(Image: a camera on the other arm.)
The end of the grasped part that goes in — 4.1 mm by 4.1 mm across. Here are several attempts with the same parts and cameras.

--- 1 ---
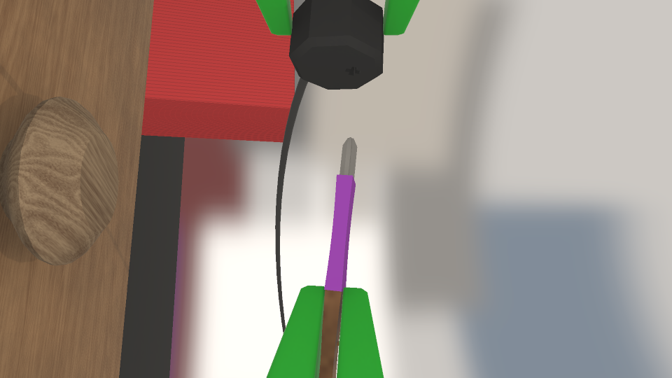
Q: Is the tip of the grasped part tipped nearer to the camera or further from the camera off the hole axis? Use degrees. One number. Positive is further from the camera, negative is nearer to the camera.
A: 0.6

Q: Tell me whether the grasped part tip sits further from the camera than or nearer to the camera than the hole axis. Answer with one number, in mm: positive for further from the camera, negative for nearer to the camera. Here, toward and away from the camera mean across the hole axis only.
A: -1.2

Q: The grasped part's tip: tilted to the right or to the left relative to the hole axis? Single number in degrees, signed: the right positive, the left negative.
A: 2.5

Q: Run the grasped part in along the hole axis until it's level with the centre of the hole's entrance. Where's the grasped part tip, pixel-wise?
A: [354, 69]

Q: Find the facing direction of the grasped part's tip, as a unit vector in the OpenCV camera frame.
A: [0.10, -0.97, 0.24]

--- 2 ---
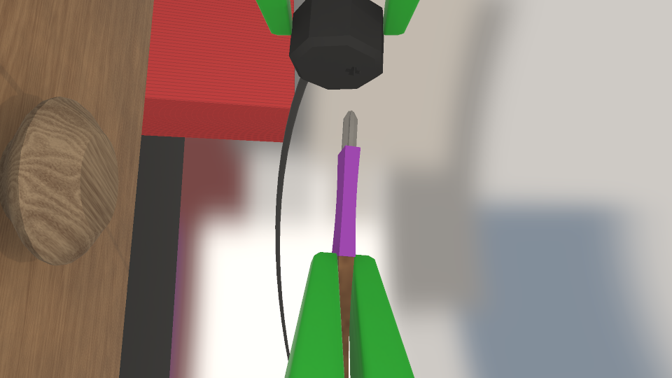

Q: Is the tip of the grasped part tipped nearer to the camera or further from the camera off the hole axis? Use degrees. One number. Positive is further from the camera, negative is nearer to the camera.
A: -0.1

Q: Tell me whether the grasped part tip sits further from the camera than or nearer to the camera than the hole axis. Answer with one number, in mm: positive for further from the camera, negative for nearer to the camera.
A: -0.2

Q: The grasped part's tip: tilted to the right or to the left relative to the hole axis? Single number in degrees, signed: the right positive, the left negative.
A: 0.1

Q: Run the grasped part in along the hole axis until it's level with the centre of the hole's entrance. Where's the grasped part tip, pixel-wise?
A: [353, 70]

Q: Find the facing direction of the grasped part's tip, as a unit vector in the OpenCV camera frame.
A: [0.06, -0.97, 0.23]

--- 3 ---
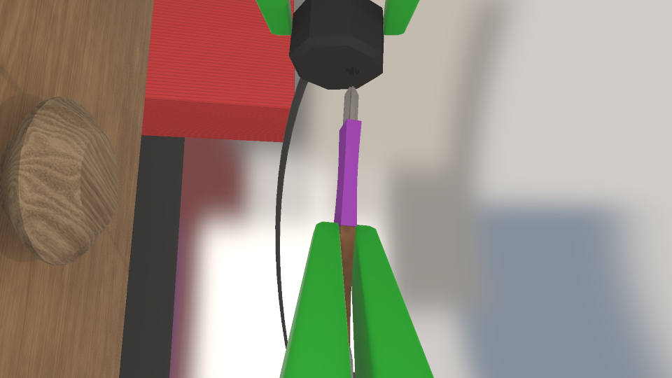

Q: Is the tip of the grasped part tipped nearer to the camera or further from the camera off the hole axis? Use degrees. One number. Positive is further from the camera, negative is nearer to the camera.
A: 0.0

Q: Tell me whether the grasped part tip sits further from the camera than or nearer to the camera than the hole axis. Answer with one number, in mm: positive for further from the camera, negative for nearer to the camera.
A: 0.0

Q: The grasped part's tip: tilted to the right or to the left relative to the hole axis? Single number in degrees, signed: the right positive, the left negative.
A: 0.0

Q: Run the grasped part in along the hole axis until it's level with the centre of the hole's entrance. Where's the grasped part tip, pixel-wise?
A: [352, 71]

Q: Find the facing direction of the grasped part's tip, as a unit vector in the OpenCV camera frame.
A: [0.06, -0.97, 0.23]

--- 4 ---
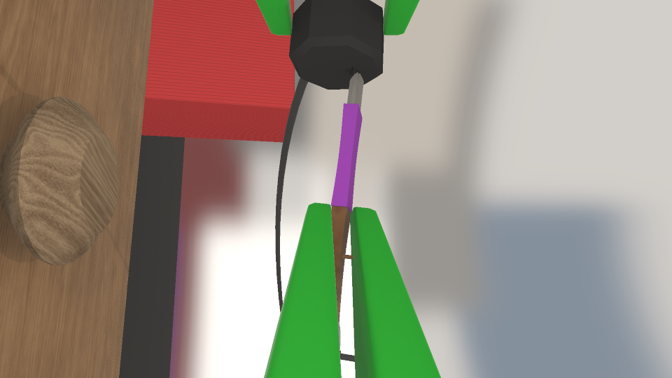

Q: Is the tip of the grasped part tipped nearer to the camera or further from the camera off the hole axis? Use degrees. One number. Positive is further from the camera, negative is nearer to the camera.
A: 1.0

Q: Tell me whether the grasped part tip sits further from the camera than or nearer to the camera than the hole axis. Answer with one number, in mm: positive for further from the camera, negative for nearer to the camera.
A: 0.4

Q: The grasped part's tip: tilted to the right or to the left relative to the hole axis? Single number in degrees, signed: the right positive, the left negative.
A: 3.4

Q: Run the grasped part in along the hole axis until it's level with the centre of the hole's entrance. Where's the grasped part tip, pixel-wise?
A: [357, 72]

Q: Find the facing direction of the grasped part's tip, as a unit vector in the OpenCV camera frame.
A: [0.12, -0.96, 0.24]

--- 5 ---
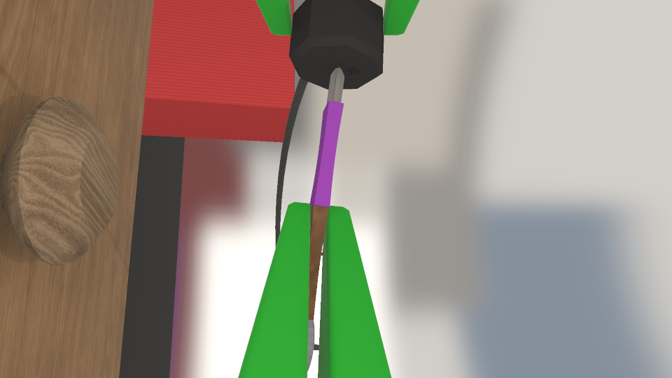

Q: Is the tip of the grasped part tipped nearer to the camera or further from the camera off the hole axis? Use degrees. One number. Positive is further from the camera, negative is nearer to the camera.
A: -3.6

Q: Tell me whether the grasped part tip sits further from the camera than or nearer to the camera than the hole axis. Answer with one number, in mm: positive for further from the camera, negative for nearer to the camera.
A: -1.3

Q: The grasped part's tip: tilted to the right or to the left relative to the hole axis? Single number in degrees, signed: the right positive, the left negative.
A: 4.1

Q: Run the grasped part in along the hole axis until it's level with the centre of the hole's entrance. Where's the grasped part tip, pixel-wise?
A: [338, 68]

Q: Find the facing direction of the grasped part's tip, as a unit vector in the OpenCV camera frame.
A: [0.13, -0.98, 0.17]

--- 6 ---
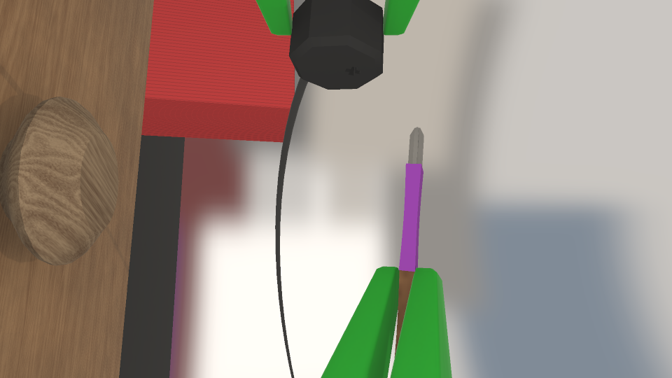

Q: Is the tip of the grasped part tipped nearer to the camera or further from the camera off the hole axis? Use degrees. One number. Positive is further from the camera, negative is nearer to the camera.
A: -2.5

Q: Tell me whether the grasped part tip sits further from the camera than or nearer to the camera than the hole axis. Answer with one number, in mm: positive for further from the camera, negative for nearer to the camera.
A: 5.6

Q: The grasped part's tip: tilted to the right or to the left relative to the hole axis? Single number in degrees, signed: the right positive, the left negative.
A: 2.6

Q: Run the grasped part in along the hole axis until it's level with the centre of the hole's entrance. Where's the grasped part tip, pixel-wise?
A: [417, 80]

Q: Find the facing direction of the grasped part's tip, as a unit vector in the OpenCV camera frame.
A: [0.10, -0.98, 0.18]

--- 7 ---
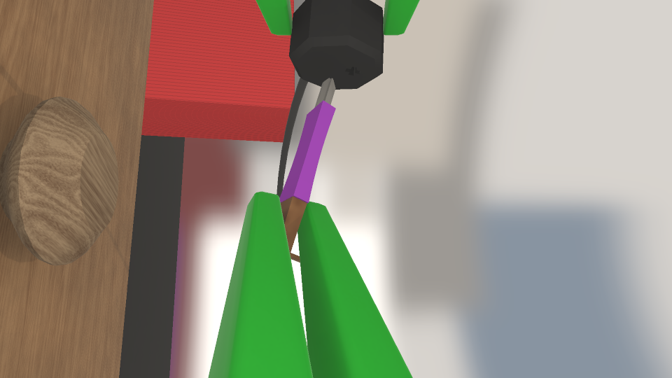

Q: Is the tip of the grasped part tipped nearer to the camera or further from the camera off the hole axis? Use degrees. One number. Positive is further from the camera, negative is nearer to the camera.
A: 13.2

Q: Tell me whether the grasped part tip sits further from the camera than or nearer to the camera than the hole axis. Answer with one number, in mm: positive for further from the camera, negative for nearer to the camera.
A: 0.4

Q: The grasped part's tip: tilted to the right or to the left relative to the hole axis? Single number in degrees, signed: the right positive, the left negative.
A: 9.8

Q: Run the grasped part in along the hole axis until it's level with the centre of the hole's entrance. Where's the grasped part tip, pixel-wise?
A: [331, 70]

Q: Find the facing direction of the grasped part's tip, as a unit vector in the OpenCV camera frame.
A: [0.22, -0.87, 0.44]

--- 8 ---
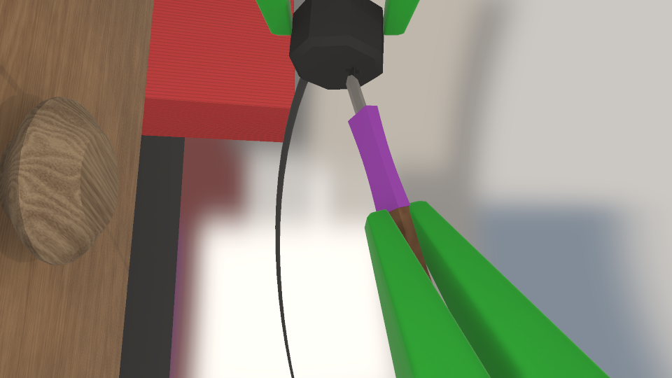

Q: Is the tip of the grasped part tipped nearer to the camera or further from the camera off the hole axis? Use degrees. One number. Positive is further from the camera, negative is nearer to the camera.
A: -0.7

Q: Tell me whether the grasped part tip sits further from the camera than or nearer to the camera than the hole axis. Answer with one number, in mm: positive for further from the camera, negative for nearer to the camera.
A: -1.6

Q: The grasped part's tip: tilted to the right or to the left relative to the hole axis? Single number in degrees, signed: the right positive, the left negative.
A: -19.2

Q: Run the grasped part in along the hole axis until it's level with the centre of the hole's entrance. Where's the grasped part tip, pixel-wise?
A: [350, 68]

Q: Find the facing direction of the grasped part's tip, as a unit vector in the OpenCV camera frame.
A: [-0.27, -0.94, 0.21]
